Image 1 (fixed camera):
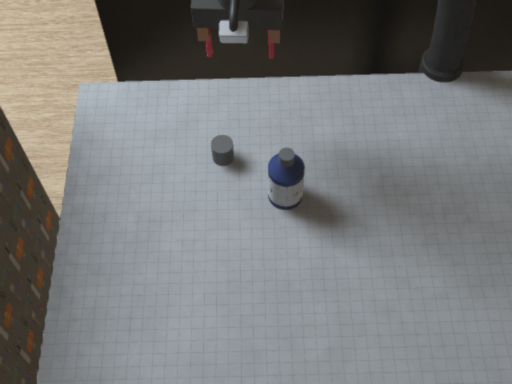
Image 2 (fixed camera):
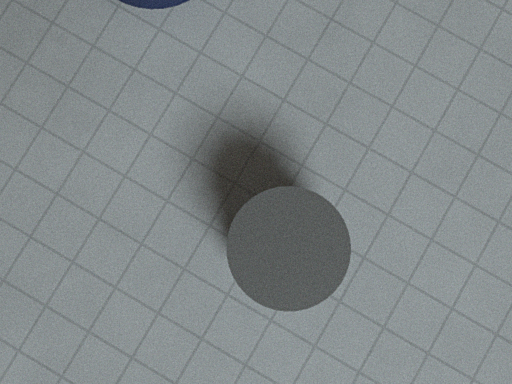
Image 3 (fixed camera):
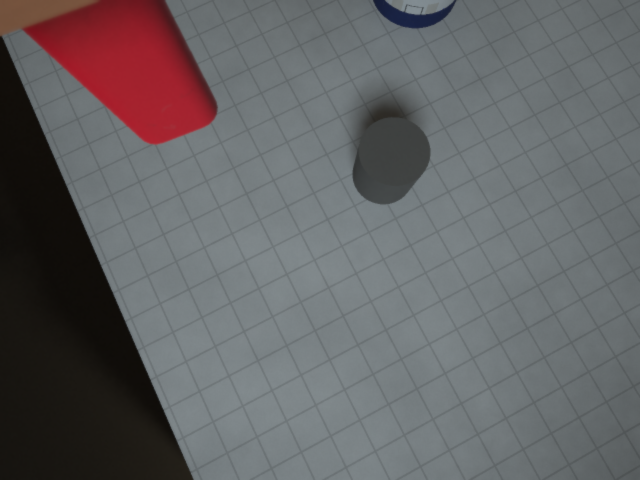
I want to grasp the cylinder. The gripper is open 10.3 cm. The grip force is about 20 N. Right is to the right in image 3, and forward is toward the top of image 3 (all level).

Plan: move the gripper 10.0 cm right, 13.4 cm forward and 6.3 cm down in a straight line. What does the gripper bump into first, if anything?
Nothing
